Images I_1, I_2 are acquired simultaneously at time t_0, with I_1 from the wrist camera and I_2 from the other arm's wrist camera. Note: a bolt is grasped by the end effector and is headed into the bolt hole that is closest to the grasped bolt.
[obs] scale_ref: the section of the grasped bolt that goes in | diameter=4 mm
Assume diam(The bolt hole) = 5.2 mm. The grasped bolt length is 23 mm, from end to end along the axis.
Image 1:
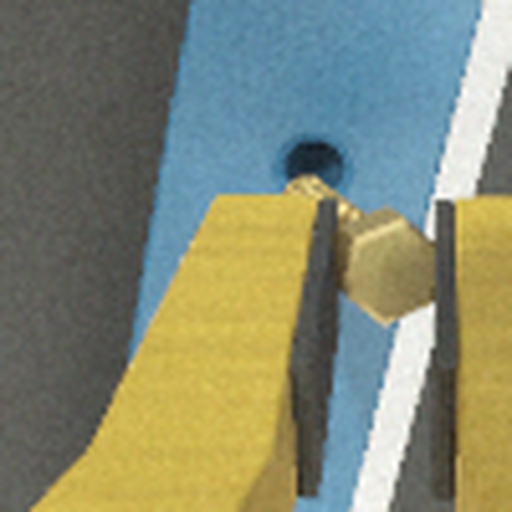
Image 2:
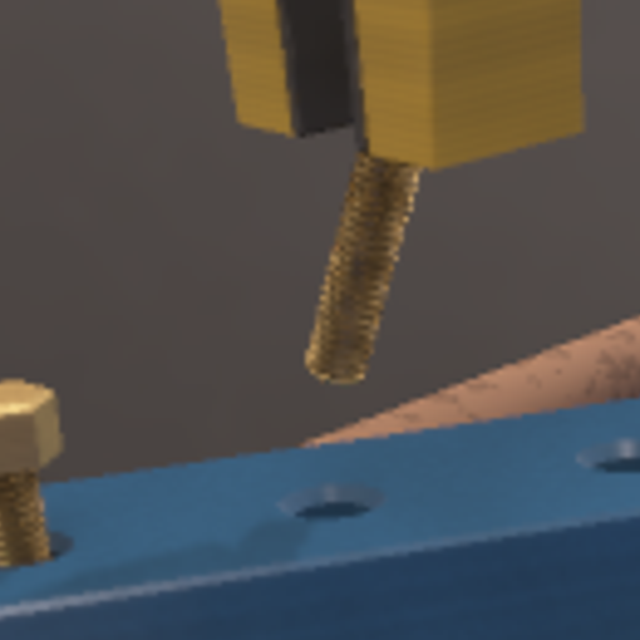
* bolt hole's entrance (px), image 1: [313, 172]
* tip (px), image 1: [304, 199]
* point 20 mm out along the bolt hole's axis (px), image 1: [289, 267]
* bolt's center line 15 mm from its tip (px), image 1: [359, 243]
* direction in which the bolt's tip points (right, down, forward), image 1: [-0.36, -0.24, 0.90]
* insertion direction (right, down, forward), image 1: [-0.02, -0.40, 0.92]
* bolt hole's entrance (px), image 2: [332, 501]
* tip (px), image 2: [334, 370]
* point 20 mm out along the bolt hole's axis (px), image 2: [312, 175]
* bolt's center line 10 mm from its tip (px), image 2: [373, 219]
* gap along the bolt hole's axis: 8.4 mm
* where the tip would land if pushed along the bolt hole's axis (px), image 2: [342, 499]
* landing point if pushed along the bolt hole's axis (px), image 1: [313, 164]
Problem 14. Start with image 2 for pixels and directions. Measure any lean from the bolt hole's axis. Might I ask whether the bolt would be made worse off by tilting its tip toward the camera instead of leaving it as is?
No
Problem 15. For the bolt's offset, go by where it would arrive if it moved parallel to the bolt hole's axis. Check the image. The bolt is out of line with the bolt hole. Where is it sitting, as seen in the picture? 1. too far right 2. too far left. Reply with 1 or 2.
1
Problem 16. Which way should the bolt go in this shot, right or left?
It should go left.
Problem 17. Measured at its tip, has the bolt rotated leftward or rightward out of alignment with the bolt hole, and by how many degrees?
Leftward, 17°
